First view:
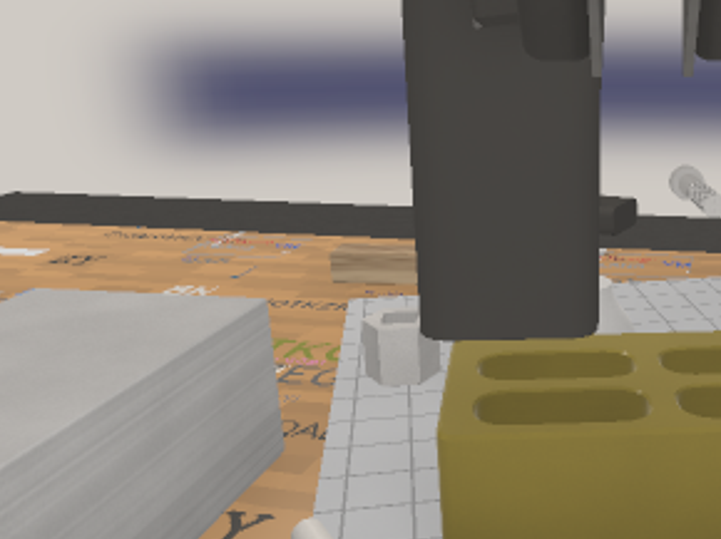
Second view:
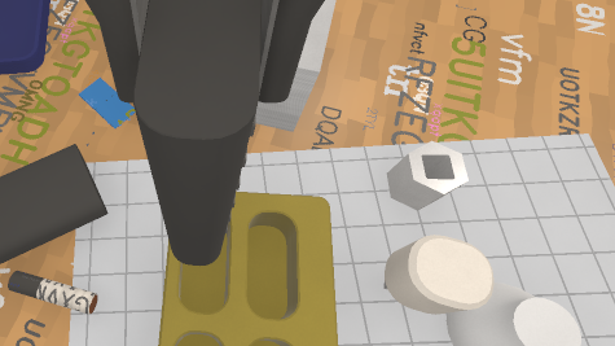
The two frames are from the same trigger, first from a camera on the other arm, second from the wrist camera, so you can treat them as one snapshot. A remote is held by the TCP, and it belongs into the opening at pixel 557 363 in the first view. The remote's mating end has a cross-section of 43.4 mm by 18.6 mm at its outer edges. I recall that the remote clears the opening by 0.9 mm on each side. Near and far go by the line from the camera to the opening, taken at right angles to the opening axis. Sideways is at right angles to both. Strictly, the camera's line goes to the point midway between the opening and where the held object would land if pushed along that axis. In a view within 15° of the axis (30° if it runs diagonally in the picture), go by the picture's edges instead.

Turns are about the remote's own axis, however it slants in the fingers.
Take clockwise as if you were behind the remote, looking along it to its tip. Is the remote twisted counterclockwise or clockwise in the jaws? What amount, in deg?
Clockwise, 3 degrees
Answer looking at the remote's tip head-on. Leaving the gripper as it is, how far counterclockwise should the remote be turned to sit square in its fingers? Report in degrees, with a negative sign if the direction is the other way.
-3
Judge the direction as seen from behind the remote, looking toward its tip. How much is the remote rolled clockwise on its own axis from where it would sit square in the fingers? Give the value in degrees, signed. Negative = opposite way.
3
